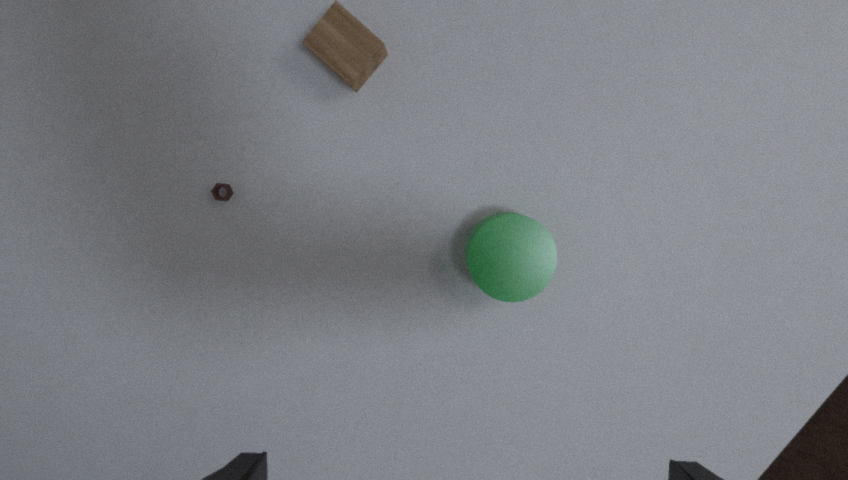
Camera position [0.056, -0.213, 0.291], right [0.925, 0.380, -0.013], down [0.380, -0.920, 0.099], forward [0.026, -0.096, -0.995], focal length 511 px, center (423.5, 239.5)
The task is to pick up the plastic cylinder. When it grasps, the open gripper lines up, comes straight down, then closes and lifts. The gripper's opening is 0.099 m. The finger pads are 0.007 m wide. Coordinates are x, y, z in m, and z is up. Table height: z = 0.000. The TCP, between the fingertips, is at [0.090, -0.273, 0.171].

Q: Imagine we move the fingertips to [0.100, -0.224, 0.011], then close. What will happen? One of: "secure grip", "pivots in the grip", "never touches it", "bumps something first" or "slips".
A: secure grip

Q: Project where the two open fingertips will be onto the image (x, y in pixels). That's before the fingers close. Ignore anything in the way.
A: [407, 237] and [587, 239]

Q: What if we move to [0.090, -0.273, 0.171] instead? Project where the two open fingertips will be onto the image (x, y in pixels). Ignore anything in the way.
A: [267, 465] and [668, 473]

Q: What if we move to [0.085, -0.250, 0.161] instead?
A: [291, 360] and [669, 367]
